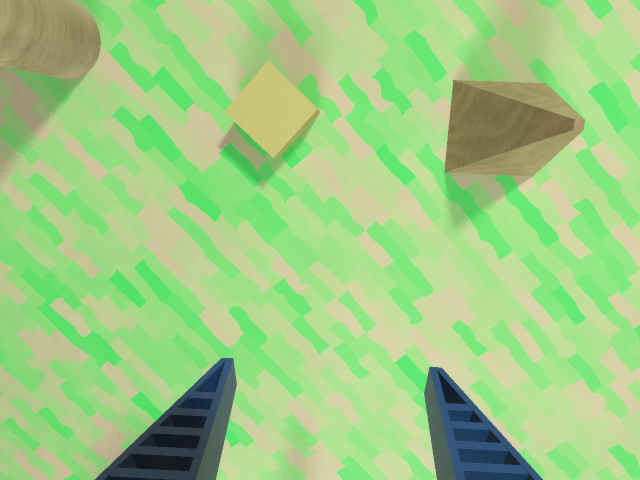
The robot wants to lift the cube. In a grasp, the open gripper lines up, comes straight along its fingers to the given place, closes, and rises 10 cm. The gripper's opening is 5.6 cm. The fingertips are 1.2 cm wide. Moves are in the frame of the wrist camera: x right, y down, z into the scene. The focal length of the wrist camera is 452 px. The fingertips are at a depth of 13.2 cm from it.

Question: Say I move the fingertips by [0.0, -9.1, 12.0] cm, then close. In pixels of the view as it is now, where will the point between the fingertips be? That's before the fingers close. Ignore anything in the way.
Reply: [325, 147]

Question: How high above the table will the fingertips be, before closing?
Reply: 1.9 cm

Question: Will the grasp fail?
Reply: Yes

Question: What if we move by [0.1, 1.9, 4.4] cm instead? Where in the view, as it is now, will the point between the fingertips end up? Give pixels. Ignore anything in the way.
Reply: [330, 389]

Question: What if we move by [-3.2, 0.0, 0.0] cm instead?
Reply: [221, 374]

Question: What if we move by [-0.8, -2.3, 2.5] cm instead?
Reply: [305, 287]

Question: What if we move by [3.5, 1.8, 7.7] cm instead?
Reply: [401, 365]
